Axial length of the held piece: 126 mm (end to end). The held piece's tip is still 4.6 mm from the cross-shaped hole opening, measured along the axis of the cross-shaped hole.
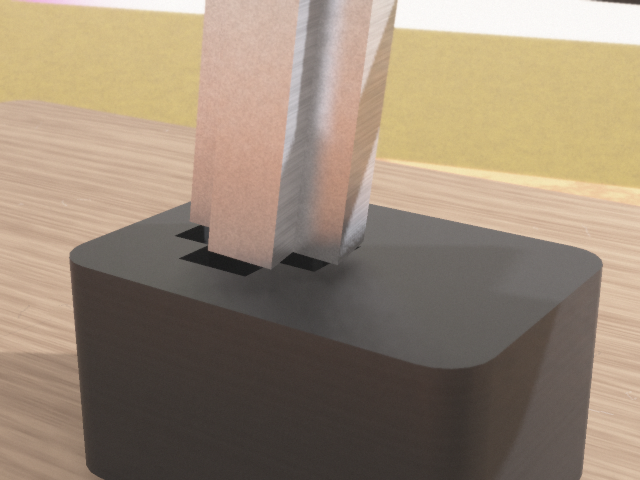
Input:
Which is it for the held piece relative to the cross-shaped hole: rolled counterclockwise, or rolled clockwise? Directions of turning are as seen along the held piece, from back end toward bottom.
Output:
counterclockwise
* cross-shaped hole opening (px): [266, 241]
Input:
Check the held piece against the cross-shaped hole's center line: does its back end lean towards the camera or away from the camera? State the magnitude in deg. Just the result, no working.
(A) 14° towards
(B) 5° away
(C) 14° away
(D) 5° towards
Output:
D
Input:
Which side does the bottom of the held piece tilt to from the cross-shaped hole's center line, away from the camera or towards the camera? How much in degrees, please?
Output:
5° away
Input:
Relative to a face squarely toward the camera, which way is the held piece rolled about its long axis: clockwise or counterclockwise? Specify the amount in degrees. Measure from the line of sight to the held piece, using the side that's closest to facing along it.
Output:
24° clockwise
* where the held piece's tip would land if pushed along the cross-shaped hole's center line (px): [277, 252]
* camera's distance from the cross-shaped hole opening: 23.6 cm
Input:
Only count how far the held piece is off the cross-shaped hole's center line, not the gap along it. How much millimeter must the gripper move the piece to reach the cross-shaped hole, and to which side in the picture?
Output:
2.3 mm to the left
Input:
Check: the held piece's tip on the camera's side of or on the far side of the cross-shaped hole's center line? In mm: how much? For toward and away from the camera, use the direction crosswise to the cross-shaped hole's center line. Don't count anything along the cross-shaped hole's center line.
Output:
6.7 mm to the camera's side
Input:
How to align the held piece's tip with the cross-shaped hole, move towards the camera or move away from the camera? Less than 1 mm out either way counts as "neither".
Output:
away
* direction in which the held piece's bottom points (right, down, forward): [-0.11, 0.90, 0.41]
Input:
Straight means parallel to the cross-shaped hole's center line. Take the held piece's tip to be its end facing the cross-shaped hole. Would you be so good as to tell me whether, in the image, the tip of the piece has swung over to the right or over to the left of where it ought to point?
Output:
It has swung 6° over to the left.
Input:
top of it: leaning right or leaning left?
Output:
right
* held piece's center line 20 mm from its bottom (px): [286, 141]
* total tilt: 8°
